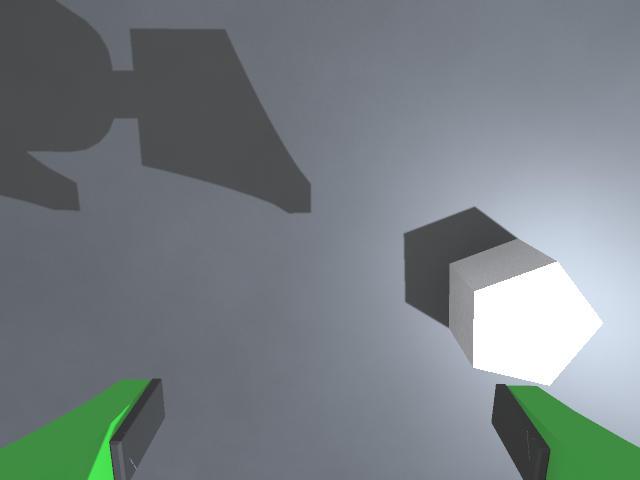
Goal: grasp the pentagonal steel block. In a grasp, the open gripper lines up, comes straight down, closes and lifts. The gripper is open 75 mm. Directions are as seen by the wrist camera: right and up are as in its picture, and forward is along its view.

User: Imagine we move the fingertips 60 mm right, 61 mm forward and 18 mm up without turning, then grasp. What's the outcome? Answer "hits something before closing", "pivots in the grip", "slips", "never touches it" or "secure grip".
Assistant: secure grip
